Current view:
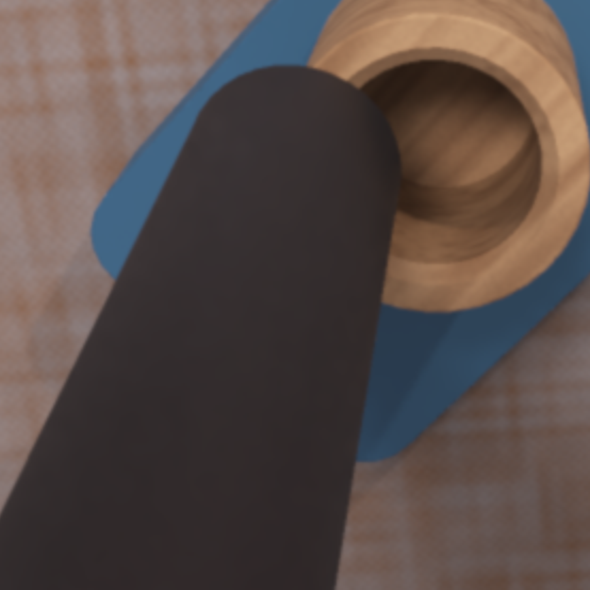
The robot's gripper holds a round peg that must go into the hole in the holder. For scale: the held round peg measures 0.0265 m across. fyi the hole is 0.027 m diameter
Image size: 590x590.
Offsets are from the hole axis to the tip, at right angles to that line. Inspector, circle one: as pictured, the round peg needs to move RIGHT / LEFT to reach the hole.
Right
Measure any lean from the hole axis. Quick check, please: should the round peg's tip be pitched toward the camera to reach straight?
No
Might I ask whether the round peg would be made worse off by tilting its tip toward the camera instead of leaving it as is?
Yes
